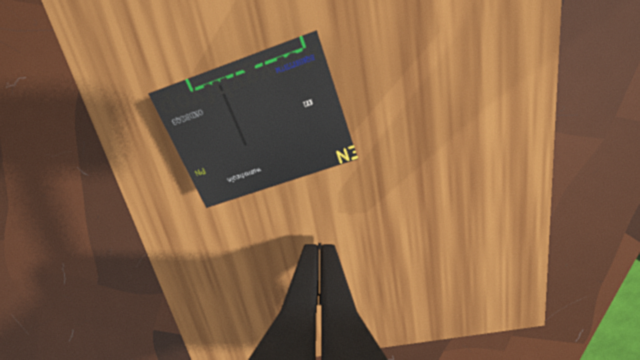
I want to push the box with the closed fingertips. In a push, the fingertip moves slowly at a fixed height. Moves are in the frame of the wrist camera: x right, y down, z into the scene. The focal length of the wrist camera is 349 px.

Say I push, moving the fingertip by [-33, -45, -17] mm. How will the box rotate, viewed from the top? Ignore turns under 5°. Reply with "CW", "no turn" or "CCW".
CW
